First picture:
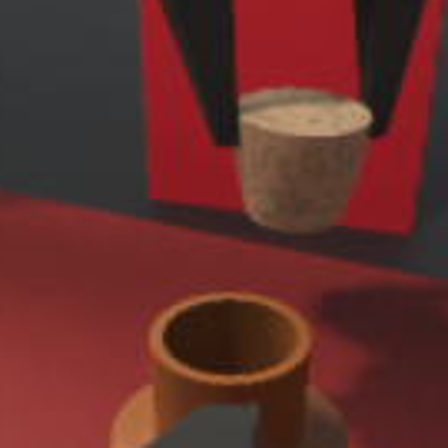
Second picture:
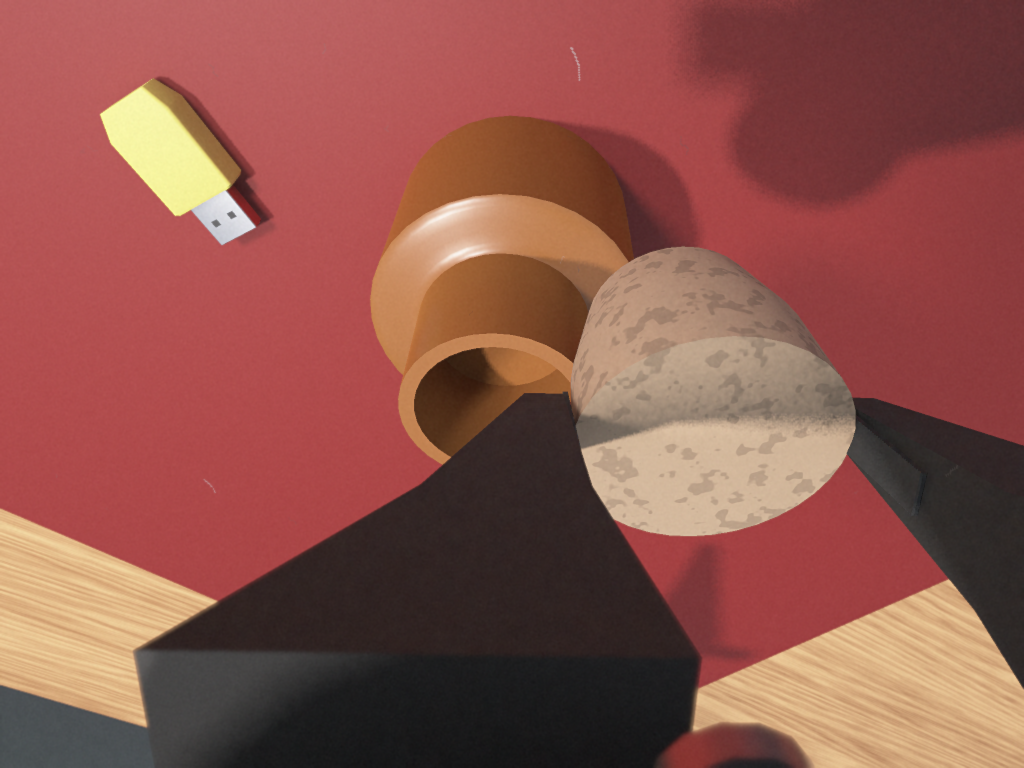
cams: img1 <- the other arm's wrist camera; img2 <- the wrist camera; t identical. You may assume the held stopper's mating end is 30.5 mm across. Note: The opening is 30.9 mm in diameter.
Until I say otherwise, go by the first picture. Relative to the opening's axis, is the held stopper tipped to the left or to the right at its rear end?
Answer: Right

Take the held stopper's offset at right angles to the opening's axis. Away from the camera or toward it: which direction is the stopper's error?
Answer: Away from the camera.

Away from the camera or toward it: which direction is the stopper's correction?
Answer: Toward the camera.
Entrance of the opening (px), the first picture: (230, 335)
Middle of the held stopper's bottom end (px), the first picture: (293, 210)
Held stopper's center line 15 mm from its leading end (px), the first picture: (299, 153)
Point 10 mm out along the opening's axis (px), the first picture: (230, 297)
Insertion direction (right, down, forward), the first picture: [-0.01, 0.79, 0.61]
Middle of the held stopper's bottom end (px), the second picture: (671, 321)
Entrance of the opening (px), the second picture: (496, 412)
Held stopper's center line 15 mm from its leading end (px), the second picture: (692, 389)
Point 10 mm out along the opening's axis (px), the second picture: (492, 451)
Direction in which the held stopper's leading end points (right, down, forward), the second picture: [0.01, -0.64, 0.77]
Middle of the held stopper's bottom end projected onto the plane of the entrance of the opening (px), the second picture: (661, 274)
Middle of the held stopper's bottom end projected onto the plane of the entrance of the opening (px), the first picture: (291, 255)

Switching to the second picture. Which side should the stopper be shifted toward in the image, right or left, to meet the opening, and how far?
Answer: Left, 28.7 mm

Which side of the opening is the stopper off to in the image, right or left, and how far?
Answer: Right, 28.7 mm
